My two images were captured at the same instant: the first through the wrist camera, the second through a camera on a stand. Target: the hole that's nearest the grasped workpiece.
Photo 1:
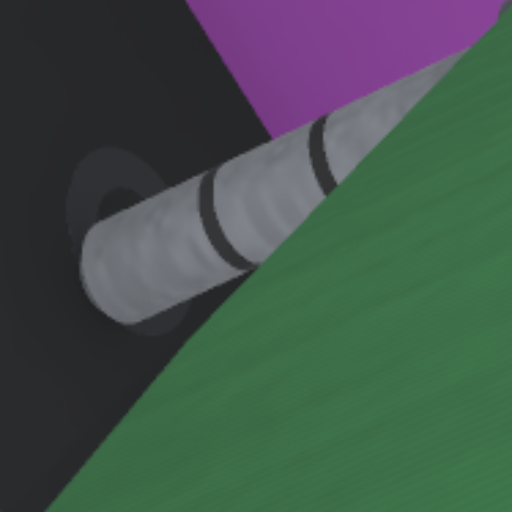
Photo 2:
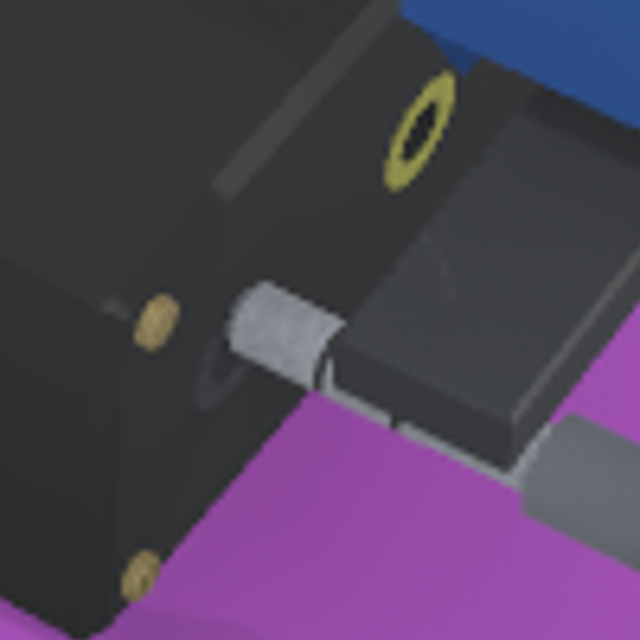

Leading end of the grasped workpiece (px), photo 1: (105, 278)
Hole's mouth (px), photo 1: (132, 240)
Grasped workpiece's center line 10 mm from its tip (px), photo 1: (247, 211)
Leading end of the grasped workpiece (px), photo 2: (240, 312)
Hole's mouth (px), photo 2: (234, 346)
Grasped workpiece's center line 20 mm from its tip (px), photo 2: (445, 412)
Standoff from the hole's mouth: 0 mm
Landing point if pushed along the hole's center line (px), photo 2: (238, 310)
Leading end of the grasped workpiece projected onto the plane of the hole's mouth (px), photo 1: (102, 279)
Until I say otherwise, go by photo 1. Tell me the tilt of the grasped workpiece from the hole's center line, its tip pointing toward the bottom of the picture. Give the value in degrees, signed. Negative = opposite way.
1
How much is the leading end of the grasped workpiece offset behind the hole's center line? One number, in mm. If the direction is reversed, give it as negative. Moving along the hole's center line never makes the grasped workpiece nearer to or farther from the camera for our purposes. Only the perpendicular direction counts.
-4
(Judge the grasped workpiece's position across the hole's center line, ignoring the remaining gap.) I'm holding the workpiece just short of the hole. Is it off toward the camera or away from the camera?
It's off toward the camera.
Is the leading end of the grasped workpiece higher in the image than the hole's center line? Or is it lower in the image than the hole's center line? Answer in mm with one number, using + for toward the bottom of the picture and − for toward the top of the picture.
1
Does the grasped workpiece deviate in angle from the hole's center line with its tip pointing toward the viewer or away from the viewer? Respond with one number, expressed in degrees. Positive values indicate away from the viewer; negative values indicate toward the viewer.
2
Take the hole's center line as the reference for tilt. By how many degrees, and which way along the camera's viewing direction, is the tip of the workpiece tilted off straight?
2° away from the camera
